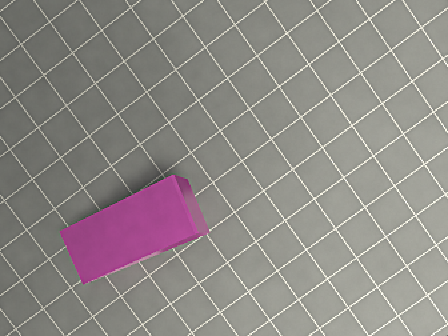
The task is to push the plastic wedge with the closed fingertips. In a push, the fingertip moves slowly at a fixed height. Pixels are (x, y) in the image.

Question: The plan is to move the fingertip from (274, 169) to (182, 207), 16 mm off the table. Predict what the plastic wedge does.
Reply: It slides along with almost no turn.
